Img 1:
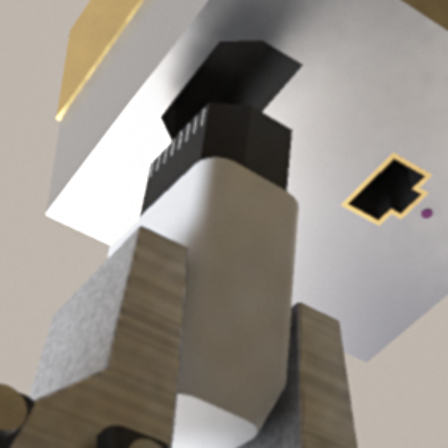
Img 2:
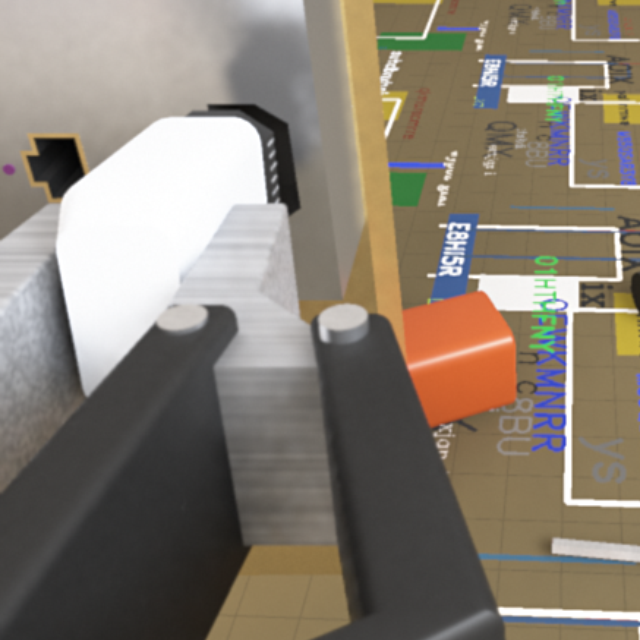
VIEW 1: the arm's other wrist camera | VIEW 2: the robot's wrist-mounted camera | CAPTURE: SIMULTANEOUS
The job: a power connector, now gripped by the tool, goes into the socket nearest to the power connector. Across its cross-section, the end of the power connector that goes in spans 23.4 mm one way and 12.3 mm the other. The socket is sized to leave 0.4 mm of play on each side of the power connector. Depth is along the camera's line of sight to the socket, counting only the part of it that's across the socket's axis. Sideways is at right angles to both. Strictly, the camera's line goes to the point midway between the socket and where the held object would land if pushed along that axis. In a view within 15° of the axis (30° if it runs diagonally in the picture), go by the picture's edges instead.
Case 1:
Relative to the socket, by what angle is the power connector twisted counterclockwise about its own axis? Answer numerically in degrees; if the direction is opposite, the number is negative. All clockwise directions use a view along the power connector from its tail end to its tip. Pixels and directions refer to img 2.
0
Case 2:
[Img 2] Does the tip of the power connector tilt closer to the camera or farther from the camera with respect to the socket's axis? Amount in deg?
farther, 10°
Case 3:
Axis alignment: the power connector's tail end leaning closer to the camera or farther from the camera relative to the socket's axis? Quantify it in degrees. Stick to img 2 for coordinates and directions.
closer, 10°
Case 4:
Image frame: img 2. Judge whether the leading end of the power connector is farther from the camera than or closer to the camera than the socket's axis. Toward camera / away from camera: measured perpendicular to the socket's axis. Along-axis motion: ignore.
closer
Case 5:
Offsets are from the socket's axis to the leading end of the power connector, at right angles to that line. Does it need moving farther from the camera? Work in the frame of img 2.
Yes.
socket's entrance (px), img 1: (223, 99)
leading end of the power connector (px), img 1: (212, 151)
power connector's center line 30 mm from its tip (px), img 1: (187, 314)
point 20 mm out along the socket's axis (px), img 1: (227, 181)
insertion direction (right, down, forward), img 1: [-0.02, -0.68, 0.73]
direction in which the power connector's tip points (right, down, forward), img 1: [0.11, -0.77, 0.63]
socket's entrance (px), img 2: (257, 167)
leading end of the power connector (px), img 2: (239, 180)
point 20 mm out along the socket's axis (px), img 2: (224, 229)
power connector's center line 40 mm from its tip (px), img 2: (154, 286)
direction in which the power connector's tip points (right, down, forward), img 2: [-0.03, -0.34, 0.94]
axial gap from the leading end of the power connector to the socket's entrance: 10.0 mm
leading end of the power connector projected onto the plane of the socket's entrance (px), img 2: (255, 151)
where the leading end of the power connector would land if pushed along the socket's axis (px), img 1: (211, 112)
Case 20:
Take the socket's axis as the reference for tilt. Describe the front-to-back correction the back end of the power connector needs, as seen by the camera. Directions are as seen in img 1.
Leaning toward the camera
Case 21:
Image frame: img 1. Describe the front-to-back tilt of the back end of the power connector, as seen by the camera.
Leaning away from the camera
